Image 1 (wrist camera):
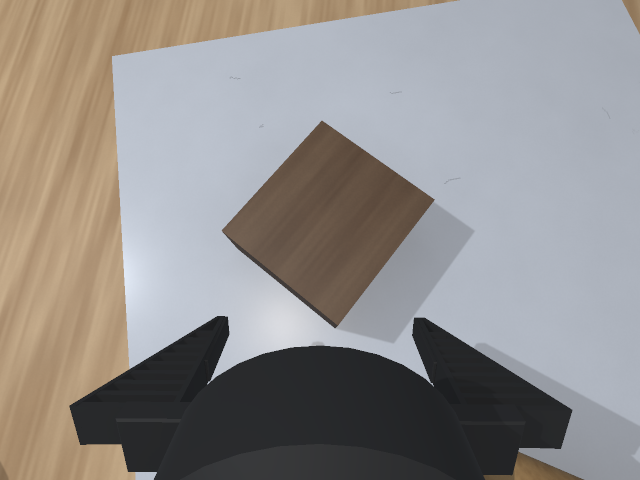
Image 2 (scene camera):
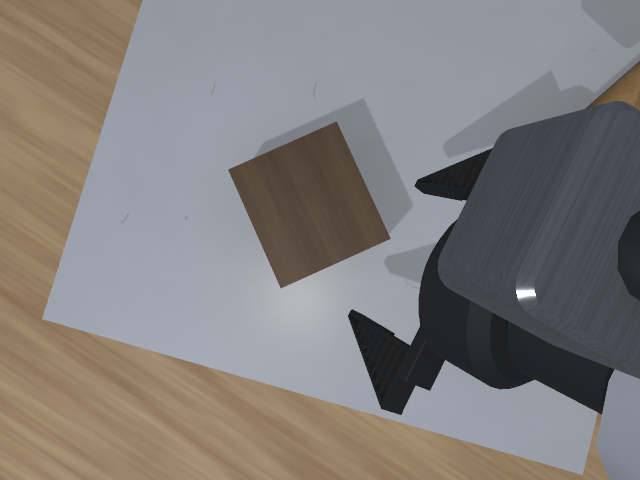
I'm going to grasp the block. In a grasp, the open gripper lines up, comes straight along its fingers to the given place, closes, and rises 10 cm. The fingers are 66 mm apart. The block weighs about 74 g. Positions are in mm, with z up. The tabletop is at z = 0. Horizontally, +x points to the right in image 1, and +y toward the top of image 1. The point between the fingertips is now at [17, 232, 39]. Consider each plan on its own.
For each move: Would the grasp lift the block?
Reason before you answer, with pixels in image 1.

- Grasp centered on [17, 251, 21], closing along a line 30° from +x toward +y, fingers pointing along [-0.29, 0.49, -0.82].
Open fingertips: [252, 322] and [387, 243]
Their height above the table: 21 mm
Way in: a finger hits the block at [398, 245].
Answer: No.

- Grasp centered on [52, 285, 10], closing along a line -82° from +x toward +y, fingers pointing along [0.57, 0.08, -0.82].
Open fingertips: [382, 152] and [409, 283]
Their height above the table: 10 mm
Way in: a finger hits the block at [369, 285].
Answer: No.
